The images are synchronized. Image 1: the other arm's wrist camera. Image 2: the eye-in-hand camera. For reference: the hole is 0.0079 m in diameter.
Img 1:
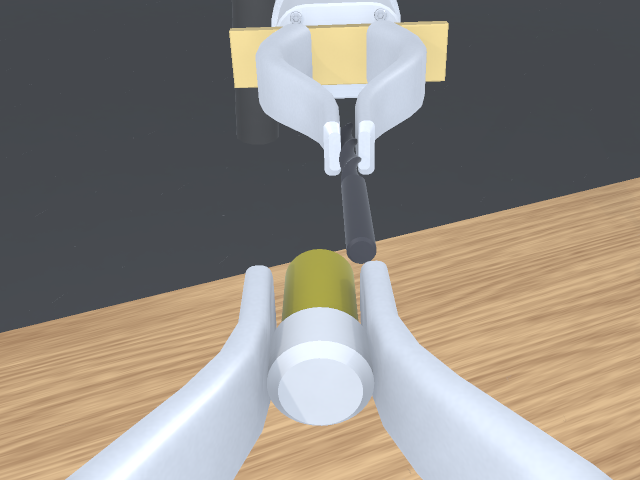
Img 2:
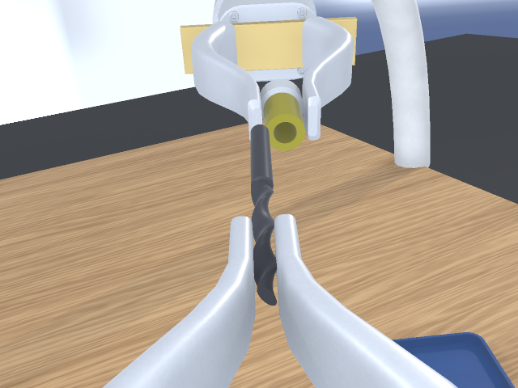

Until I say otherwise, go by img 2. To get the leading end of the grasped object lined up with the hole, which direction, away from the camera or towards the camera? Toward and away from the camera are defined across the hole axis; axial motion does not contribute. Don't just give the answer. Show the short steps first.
Img 2: leading end at [259, 132], hole at [285, 132]
Img 1: leading end at [361, 251], hole at [319, 279]
Let g be the gap along the axis, d the offset away from img 2's camera, and s the offset to the right in img 2
s ≈ -8.4 mm
In img 2 it looks -1.4 mm out along the axis: 0.41 g + 0.91 d + 0.05 s = -1.4
In img 1 it looks 5.5 mm out along the axis: 0.51 g - 0.86 d + 0.03 s = 5.5
Solving: g = 5.4 mm, d = -3.5 mm
Final answer: Away
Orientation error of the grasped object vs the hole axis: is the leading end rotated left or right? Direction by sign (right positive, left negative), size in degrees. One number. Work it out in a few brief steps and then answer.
Leading end at [259, 132]
50 mm back along its center line: [263, 215]
If it were straight, that would be at [263, 214]
The difference has a component of 0.6 px left
At about 4.04 px/mm, that's 0.6 / 4.04 = 0.1 mm
Its back end leans asin(0.1 / 50) = 0° that way
Final answer: 0
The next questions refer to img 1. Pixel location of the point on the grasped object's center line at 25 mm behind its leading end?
[355, 202]
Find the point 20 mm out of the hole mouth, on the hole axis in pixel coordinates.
[319, 233]
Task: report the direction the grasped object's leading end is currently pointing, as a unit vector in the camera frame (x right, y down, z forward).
[0.00, 0.45, -0.89]
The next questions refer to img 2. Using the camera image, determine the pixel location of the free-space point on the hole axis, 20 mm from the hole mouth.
[289, 159]
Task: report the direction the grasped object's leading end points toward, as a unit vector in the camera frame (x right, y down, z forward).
[-0.02, -0.51, 0.86]
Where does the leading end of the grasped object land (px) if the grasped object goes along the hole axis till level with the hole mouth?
[259, 125]
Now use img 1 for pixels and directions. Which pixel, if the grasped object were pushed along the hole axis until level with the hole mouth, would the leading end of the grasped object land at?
[363, 264]
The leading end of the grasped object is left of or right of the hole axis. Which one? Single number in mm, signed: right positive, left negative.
8.7
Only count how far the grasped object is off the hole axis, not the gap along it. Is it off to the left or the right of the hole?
right
